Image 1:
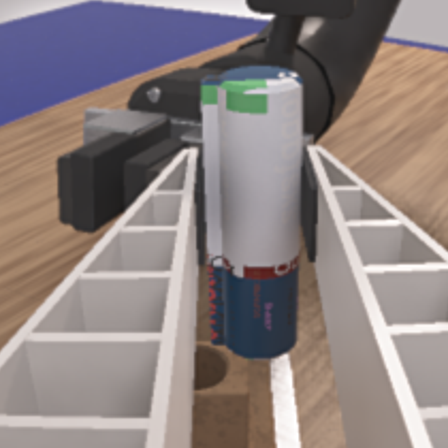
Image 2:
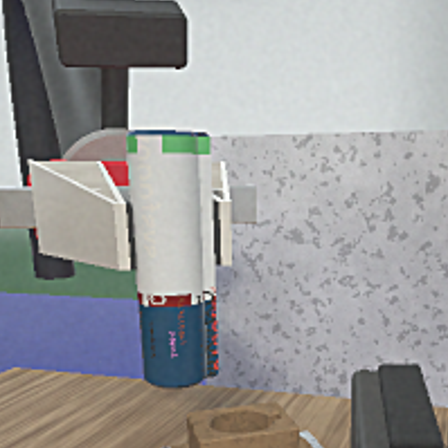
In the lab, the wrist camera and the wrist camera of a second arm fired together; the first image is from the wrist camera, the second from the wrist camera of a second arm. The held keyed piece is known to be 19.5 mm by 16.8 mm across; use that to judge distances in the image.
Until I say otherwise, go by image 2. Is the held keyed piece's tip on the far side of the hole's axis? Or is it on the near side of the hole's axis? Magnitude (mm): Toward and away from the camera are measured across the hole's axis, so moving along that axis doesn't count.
3.0 mm to the far side

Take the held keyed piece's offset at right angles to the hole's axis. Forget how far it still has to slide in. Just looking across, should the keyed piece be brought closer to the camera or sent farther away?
closer
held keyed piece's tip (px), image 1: [260, 341]
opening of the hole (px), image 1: [192, 366]
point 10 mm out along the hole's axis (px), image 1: [191, 333]
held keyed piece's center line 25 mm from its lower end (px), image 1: [260, 245]
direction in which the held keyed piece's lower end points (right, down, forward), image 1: [0.03, 0.91, 0.42]
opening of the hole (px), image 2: [241, 419]
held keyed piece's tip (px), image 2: [176, 379]
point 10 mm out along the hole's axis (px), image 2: [239, 385]
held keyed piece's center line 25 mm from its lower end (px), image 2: [170, 287]
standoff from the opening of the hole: 11.6 mm
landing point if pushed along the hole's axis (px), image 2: [179, 419]
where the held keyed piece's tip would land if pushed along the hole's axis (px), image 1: [259, 381]
